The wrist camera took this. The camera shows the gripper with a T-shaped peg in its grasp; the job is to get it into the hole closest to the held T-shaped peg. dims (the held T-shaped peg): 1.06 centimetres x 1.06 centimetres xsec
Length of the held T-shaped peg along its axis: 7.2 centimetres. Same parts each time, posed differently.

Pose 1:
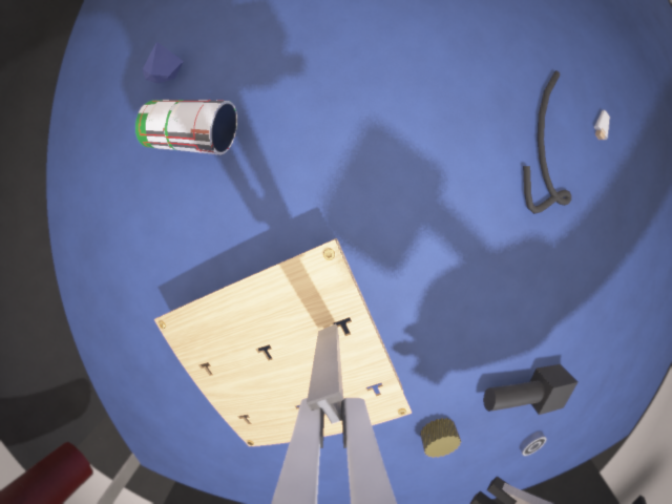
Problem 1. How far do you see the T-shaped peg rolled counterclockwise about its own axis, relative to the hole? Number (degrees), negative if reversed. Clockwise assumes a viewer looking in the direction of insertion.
0
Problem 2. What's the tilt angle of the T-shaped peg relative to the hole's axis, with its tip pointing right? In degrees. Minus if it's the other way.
-3
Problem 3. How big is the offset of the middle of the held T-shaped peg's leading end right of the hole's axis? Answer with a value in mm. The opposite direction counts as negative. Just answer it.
-7.1
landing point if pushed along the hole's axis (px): [331, 331]
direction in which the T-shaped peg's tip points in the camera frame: [-0.01, -0.02, 1.00]
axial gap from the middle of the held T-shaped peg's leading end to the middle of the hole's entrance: 3.9 mm

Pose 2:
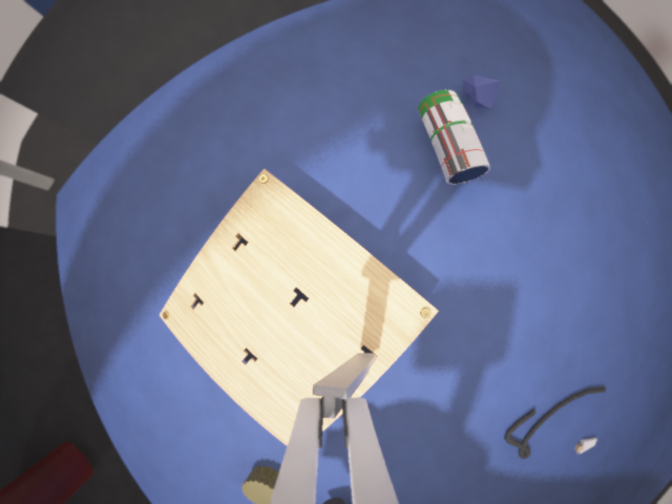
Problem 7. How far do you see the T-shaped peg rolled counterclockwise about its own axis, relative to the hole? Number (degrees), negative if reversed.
+40
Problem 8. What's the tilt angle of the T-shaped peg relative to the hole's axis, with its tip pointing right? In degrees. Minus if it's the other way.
+9
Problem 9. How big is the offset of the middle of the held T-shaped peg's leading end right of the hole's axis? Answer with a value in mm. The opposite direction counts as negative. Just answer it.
+1.5
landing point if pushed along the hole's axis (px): [367, 359]
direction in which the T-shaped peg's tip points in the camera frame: [0.27, 0.22, 0.94]
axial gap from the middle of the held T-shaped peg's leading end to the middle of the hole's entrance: 5.9 mm

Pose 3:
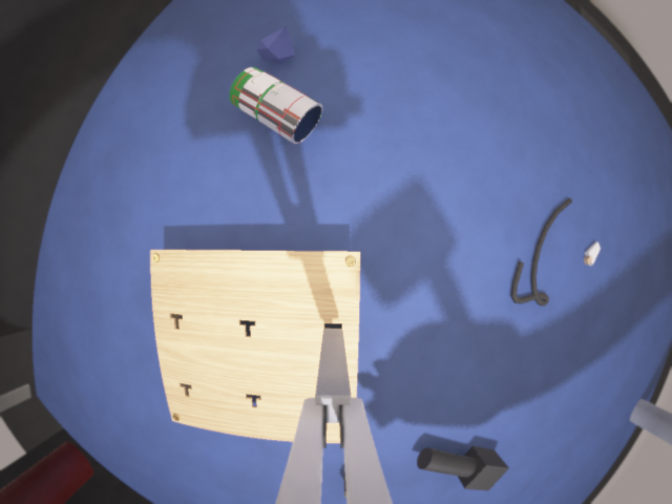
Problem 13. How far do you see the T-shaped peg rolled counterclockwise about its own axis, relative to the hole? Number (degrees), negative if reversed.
0
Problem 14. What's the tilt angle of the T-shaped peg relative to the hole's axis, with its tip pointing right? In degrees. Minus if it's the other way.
0
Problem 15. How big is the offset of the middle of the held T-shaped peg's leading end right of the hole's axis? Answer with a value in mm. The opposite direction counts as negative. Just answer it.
0.0
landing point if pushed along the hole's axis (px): [332, 332]
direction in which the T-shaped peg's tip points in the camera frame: [-0.01, 0.00, 1.00]
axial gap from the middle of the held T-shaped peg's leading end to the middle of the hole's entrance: 10.1 mm

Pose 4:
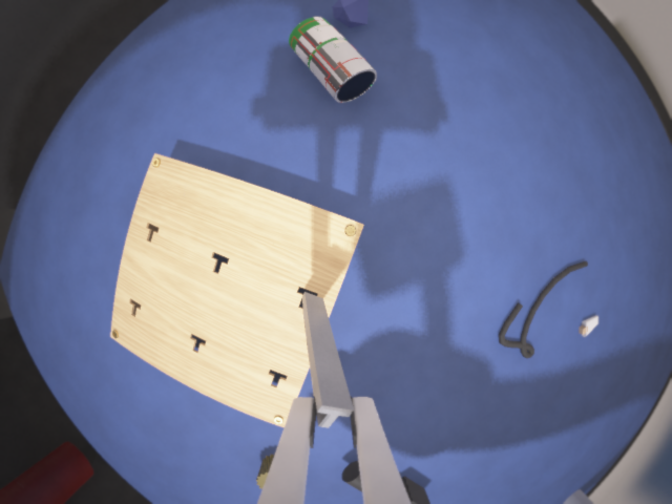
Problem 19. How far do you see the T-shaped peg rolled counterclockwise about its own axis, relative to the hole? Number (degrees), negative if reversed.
-4
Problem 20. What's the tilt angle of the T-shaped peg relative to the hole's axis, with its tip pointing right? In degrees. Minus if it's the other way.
-9
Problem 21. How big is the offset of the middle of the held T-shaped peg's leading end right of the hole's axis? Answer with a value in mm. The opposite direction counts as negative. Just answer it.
+2.6
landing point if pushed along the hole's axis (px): [310, 302]
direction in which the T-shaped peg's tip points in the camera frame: [-0.17, -0.33, 0.93]
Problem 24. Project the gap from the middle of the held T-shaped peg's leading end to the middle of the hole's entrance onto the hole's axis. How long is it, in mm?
Can't tell exactly from nearly end-on: roughly 0 to 11 mm. A side view would settle it.

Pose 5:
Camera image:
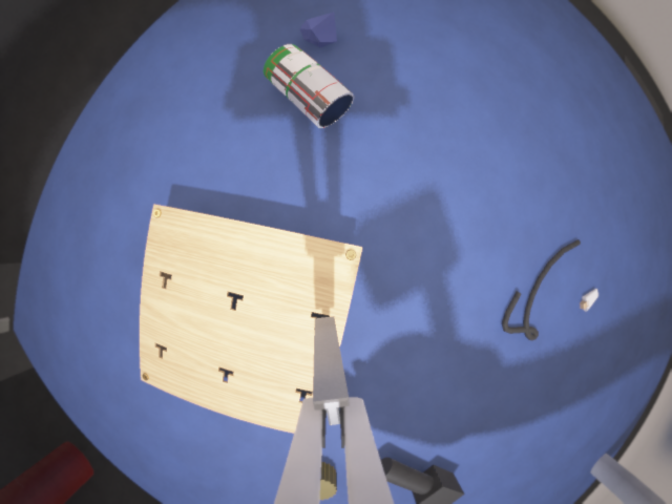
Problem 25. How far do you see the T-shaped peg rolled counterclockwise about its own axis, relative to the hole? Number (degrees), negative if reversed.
+19
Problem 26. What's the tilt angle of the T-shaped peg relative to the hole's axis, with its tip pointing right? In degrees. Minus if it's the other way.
-4
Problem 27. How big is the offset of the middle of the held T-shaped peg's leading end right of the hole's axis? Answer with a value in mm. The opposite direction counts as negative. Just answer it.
+4.1
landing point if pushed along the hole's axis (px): [326, 321]
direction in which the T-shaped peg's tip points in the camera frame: [-0.06, -0.11, 0.99]
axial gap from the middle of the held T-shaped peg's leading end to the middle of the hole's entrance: 8.8 mm

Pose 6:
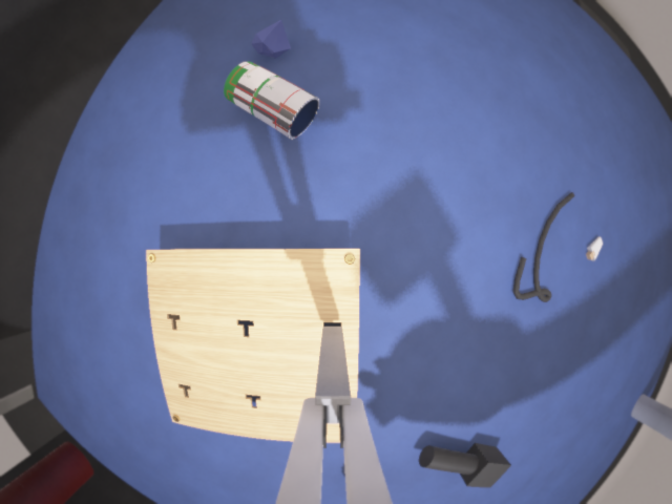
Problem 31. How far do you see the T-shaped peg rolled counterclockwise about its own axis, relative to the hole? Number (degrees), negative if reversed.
0
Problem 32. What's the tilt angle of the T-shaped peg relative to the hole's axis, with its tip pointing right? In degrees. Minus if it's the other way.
0
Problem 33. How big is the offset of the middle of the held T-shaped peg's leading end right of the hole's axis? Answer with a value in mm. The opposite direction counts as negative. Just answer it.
0.0
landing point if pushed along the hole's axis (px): [332, 331]
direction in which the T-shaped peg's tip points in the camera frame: [-0.01, -0.02, 1.00]
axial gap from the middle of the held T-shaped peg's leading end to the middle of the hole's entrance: 7.2 mm

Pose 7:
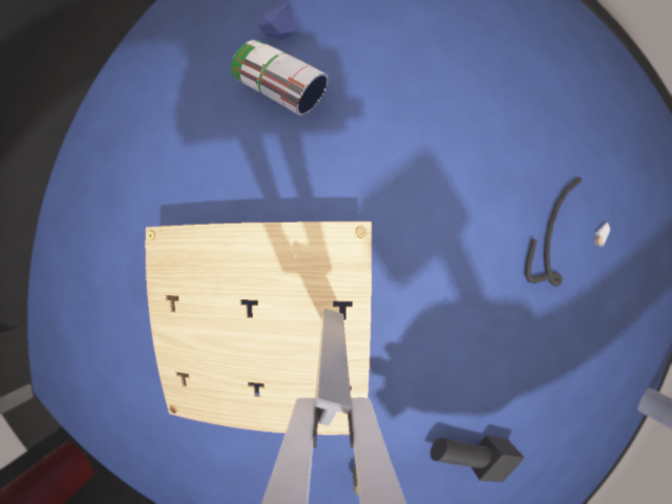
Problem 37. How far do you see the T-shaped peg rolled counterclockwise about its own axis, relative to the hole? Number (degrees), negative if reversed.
-20
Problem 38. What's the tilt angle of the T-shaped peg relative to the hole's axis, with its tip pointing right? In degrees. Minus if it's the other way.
0
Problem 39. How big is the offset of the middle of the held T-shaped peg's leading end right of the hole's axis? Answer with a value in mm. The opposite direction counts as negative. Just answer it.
-6.6
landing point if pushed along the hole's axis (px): [330, 318]
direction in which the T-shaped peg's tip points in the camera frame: [-0.01, -0.17, 0.98]
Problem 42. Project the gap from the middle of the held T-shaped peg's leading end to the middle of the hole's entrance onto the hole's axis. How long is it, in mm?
Can't tell exactly from nearly end-on: roughly 0 to 11 mm. A side view would settle it.

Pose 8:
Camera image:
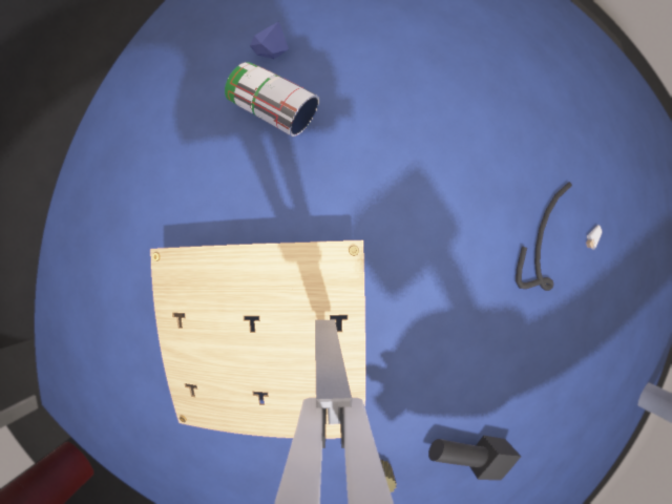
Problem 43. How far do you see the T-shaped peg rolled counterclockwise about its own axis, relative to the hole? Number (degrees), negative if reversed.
-2
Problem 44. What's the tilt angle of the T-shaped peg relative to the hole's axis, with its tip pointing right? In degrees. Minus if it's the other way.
-4
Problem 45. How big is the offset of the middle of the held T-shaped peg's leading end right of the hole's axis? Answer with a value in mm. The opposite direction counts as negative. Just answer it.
-7.9
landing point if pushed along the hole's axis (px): [325, 323]
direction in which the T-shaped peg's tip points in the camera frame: [-0.08, -0.09, 0.99]
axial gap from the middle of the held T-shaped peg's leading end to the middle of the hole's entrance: 9.0 mm
